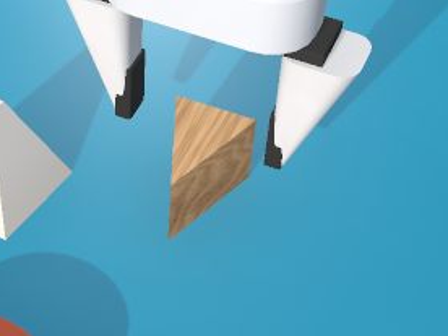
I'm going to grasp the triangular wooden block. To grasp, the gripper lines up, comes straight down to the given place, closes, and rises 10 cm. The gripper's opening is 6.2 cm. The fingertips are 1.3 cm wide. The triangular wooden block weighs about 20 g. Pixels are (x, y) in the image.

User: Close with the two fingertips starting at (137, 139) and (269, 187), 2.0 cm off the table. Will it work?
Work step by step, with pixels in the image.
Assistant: Way in: clear.
The fingers overlap it by 1.6 cm from their tips.
Width at the pads: 2.7 cm
Once gripped, the pads press on it about 20° from head-on.
Weight: about 20 g
Center of mass: (199, 161), 0.2 cm horizontally from the middle of where it's gripped
The pads can hold that.
Answer: Yes.
